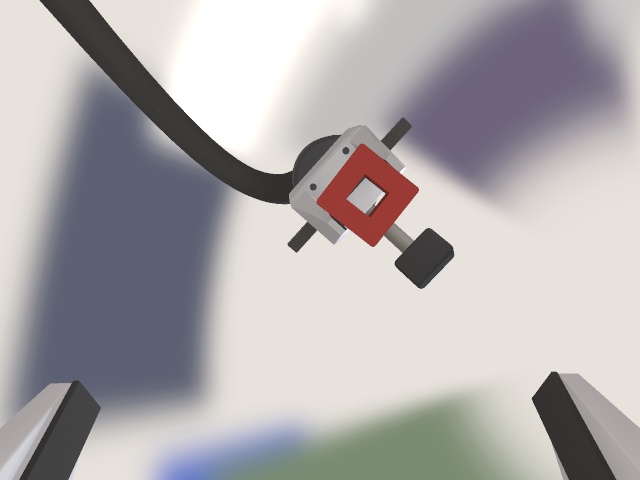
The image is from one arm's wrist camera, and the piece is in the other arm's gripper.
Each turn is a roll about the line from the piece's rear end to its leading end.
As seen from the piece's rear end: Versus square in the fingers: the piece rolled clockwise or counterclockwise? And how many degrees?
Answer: 5° clockwise
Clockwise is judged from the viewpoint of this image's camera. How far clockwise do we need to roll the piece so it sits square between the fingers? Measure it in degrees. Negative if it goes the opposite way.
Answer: 5
